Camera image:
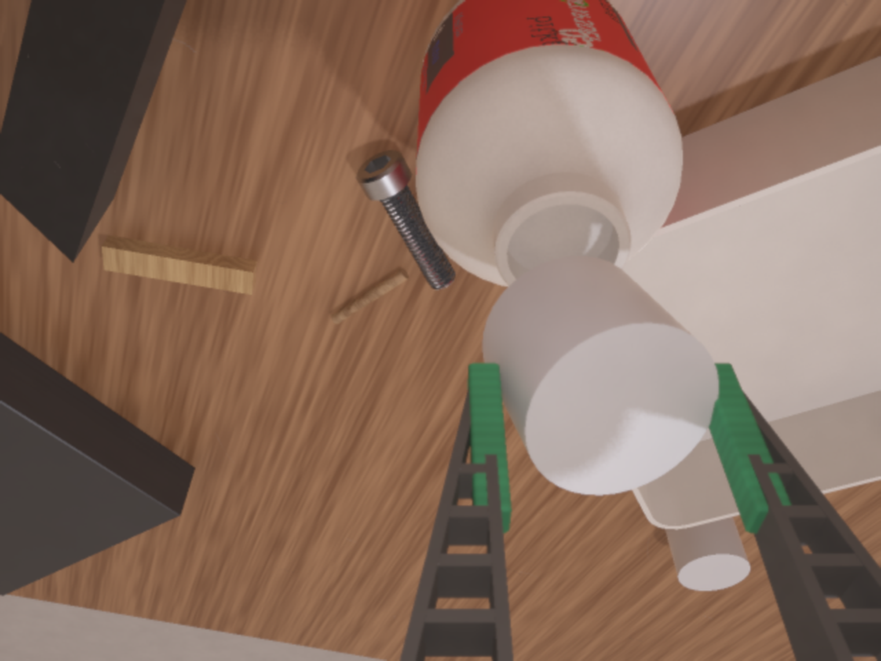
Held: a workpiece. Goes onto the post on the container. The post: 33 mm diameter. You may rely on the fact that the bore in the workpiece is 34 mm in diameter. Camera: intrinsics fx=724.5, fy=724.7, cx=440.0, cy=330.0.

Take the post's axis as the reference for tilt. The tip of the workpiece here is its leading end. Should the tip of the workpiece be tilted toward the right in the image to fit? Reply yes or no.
yes

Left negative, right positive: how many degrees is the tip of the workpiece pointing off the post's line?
-14.6°

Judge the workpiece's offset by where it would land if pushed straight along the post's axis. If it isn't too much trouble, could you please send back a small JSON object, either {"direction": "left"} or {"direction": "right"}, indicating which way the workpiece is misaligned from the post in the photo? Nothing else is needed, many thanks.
{"direction": "left"}

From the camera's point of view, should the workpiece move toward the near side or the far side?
Toward the near side.

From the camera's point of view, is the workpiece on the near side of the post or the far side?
The far side.

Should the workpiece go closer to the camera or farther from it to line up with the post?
Closer

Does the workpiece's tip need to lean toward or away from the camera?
It needs to lean toward the camera.
